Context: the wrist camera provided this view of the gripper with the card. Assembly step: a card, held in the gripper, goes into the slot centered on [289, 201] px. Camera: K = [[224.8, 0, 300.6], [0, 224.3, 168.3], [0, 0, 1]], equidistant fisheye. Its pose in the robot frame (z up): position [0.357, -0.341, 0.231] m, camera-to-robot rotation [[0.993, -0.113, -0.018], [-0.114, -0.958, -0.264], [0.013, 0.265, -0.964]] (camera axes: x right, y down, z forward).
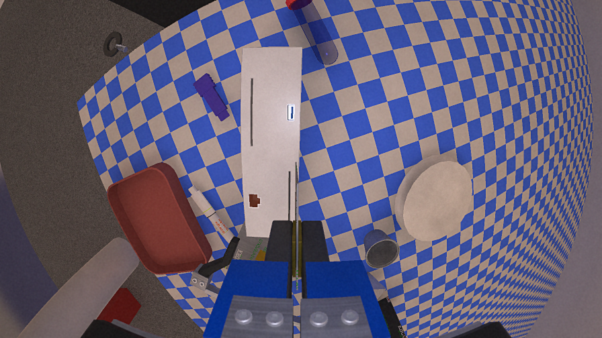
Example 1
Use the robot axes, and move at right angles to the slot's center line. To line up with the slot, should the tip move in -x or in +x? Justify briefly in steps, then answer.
Move right ≈ -4.9 mm, along [0.98, -0.18, 0.00]
Move away from the camera ≈ 10.4 mm, along [-0.18, -0.98, 0.00]
x: -4.9 × 0.98 + 10.4 × -0.18 = -6.7 mm
Answer: -x

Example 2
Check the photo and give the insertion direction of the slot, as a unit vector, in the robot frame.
[0.00, 0.00, -1.00]

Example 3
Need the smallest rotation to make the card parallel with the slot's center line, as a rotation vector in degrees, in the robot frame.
[7, -2, 0]

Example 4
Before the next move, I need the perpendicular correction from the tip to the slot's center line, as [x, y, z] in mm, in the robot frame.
[-6.7, -9.3, 0.0]

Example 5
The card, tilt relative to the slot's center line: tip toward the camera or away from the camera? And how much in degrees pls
Away, 8°

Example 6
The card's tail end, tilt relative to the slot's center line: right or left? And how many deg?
Right, 1°

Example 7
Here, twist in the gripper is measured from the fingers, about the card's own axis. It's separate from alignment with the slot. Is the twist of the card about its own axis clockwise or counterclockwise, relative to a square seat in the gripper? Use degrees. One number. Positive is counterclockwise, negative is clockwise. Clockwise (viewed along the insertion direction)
0

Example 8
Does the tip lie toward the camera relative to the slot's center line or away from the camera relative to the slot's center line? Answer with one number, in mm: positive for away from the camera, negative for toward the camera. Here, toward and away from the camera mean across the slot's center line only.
-10.4

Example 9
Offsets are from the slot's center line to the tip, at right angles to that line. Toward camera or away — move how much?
10.4 mm away from the camera.

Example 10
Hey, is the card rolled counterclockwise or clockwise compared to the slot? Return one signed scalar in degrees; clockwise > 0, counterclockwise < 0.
-1

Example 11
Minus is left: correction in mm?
-4.9 mm

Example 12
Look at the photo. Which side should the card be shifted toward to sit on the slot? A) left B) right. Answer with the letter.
A

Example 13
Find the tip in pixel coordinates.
(295, 195)

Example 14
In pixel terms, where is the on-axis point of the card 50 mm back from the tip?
(296, 216)

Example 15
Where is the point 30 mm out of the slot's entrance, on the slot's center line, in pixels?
(287, 218)

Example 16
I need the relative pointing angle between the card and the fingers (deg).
8°

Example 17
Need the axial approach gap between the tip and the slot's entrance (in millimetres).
9.0 mm

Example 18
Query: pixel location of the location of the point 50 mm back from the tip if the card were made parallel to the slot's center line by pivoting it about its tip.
(294, 226)
